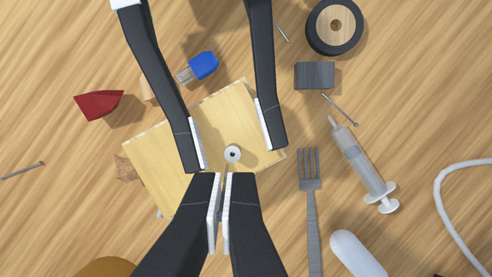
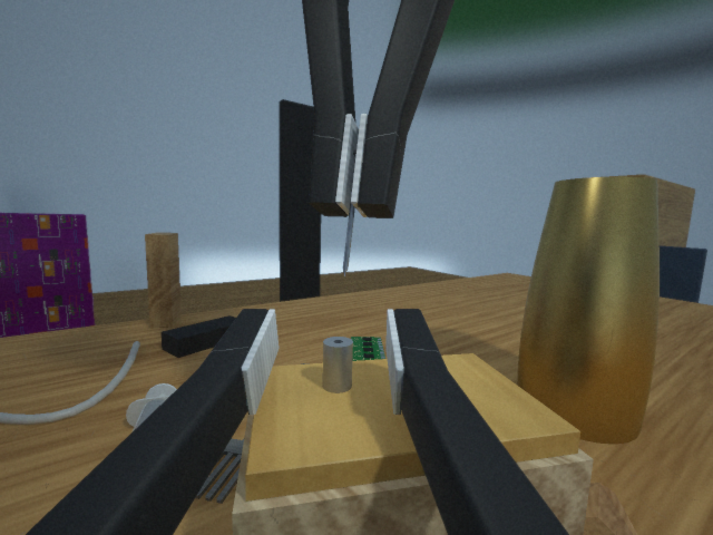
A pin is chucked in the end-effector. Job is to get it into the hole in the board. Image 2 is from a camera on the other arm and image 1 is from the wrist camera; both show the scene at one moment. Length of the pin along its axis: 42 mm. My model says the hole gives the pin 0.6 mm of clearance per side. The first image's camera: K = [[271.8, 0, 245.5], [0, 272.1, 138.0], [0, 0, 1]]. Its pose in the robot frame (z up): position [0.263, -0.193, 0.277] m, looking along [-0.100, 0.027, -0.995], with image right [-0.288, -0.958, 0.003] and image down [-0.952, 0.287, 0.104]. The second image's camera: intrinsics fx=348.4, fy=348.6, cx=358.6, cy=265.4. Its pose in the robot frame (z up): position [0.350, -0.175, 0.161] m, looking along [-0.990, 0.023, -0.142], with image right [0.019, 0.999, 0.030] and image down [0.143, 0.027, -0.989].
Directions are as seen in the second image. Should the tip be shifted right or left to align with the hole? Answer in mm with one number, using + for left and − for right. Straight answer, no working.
1.6
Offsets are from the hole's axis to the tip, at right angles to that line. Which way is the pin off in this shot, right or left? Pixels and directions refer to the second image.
It's off to the right.
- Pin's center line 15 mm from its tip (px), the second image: (349, 231)
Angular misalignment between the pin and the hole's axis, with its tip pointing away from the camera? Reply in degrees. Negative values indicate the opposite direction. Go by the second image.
-15.7
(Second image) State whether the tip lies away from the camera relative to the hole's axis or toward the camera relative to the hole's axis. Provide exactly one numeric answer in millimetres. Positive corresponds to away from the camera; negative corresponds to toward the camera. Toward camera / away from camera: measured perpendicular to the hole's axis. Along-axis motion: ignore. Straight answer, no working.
0.5
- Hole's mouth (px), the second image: (338, 341)
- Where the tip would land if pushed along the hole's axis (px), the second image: (342, 341)
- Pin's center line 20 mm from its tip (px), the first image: (225, 184)
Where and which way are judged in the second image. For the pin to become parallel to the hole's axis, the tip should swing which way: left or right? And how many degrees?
5.2° right
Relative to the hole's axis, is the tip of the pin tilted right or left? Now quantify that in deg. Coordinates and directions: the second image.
5.2° left
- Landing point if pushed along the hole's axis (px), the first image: (230, 155)
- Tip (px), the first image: (227, 163)
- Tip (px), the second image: (344, 276)
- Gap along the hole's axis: 21.5 mm
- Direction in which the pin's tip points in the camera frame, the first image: [0.00, -0.38, 0.92]
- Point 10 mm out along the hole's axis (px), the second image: (338, 311)
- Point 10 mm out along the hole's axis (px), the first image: (231, 157)
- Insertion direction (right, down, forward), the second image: [-0.03, 0.99, 0.14]
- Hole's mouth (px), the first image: (232, 154)
